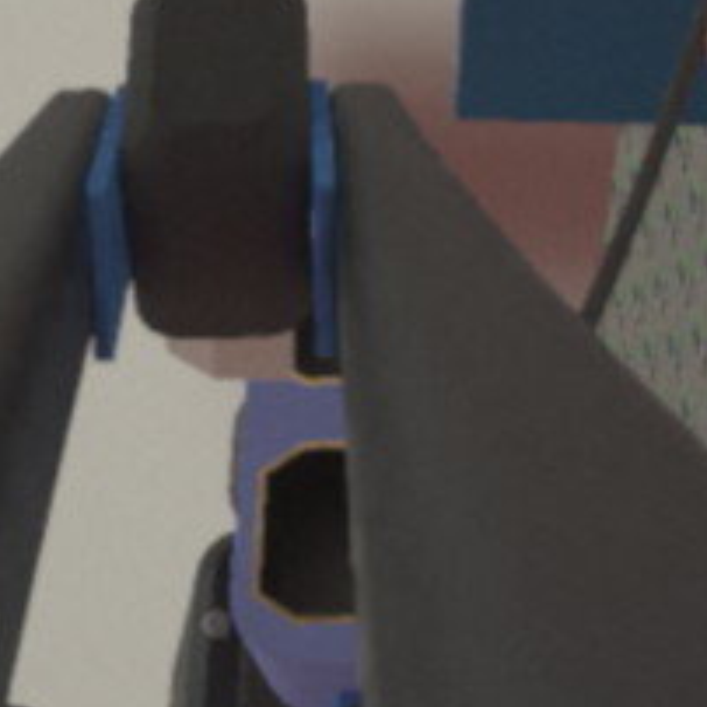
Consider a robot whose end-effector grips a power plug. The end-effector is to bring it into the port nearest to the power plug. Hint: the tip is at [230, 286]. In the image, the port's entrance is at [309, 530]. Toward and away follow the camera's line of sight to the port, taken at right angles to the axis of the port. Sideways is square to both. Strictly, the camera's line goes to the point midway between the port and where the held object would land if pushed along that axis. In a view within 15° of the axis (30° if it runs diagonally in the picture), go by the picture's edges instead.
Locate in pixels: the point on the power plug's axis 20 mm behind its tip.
[221, 158]

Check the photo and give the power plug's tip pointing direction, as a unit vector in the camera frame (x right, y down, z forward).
[0.01, 0.72, 0.69]

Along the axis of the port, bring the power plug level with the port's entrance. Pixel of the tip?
[344, 542]

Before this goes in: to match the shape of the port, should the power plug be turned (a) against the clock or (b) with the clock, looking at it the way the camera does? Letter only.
b

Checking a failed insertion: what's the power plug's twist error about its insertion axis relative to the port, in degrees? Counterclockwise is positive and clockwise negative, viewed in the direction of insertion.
4°

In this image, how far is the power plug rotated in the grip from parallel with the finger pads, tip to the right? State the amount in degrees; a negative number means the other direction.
0

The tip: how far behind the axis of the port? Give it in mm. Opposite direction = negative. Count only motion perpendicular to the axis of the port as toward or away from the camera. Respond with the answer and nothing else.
-3.6

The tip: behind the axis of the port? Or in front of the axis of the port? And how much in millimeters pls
3.6 mm in front

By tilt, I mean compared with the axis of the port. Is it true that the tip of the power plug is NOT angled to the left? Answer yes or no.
no

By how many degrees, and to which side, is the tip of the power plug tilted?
12° to the left
